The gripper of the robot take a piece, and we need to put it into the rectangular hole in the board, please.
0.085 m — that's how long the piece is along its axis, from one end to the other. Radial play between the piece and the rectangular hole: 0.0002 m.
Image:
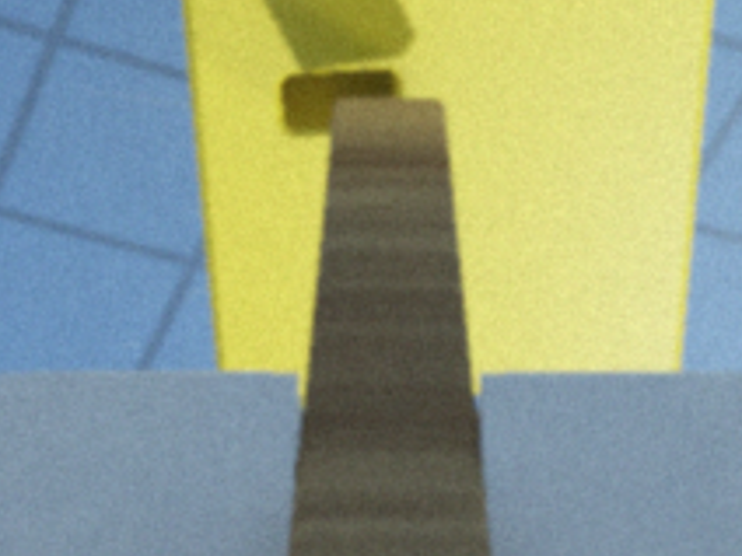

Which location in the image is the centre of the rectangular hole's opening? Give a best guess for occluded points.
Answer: (339, 102)

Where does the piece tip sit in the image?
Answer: (389, 129)

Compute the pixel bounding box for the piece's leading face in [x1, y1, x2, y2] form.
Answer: [332, 97, 446, 161]

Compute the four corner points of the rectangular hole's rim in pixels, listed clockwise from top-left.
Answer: (279, 77), (397, 69), (398, 127), (282, 134)

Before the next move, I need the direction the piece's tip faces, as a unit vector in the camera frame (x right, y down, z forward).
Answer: [0.00, -0.24, 0.97]

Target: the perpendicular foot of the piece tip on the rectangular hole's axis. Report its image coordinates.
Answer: (342, 133)

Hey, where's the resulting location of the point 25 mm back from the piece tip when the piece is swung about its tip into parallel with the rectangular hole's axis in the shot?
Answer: (423, 383)

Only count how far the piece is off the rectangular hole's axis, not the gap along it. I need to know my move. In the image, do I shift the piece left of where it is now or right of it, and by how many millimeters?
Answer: Left of it, 3.3 mm

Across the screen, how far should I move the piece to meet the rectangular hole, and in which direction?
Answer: 3.3 mm to the left

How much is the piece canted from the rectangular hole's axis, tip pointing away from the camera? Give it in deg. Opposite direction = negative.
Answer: 21

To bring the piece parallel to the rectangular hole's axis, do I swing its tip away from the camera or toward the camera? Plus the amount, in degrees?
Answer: 21 degrees toward

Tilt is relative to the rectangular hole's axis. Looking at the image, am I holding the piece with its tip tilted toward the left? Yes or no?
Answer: No
